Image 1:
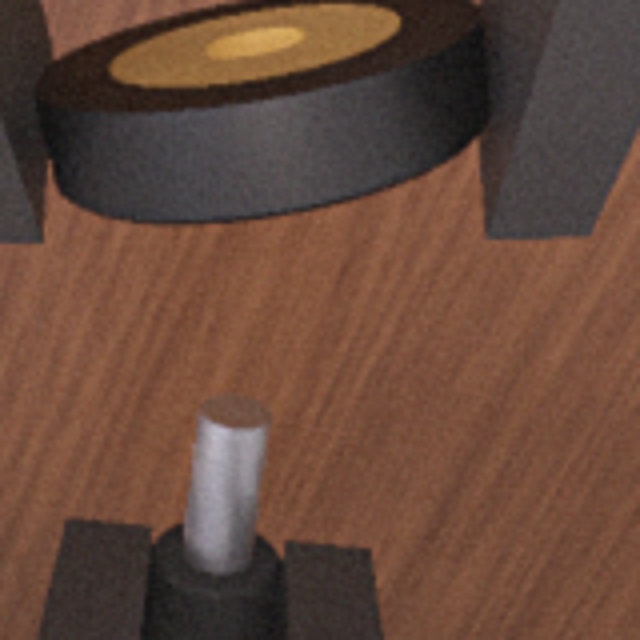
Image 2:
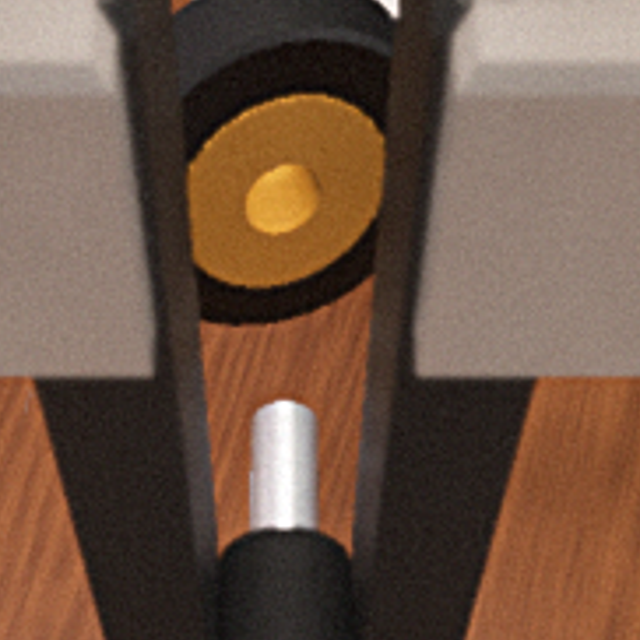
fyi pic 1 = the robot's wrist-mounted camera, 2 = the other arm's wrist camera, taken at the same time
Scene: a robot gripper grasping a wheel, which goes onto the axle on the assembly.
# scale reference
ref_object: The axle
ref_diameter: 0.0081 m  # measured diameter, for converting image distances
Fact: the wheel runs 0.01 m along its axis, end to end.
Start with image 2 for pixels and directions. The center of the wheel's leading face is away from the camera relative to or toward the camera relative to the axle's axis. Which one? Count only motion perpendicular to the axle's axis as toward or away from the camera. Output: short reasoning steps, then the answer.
Image 2: leading end at (283, 199), axle at (284, 425)
Image 1: leading end at (271, 146), axle at (235, 411)
Let g be the gap along the axis, d the offset away from image 2's camera, and s the offset to the right in image 2
s ≈ -0.2 mm
In image 2 it looks 26.9 mm out along the axis: 0.78 g - 0.62 d = 26.9
In image 1 it looks 26.2 mm out along the axis: 0.88 g + 0.47 d + 0.02 s = 26.2
Solving: g = 31.7 mm, d = -3.5 mm
So: Toward
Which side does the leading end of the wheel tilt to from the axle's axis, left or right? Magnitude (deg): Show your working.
Leading end at (283, 199)
10 mm back along its center line: (261, 143)
If it were straight, that would be at (283, 140)
The difference has a component of 22.2 px left
At about 7.76 px/mm, that's 22.2 / 7.76 = 2.9 mm
Its tail end leans asin(2.9 / 10) = 17° that way, so its leading end points right
So: Right, 17 deg
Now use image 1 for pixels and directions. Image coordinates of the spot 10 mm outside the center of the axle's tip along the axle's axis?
(246, 330)
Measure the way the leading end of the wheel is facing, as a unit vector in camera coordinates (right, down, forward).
[0.16, 0.89, 0.43]
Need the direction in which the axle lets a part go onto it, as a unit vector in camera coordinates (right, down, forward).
[-0.13, 0.89, 0.44]
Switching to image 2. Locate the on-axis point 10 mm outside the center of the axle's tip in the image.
(284, 358)
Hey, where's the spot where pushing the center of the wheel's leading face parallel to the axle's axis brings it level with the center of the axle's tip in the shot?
(283, 405)
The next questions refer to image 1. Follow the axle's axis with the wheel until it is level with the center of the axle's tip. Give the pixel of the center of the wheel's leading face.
(234, 426)
